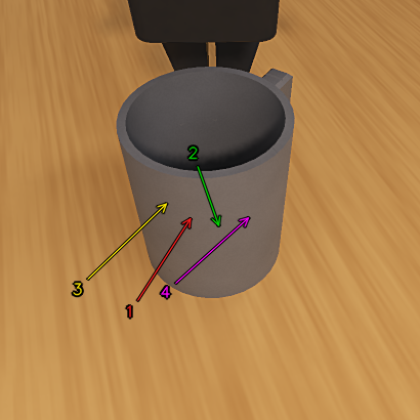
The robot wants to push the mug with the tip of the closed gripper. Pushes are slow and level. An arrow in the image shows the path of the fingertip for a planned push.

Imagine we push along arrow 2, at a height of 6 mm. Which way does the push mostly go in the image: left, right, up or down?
down

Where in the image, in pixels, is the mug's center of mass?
(218, 187)

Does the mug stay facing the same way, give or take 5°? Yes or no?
Yes
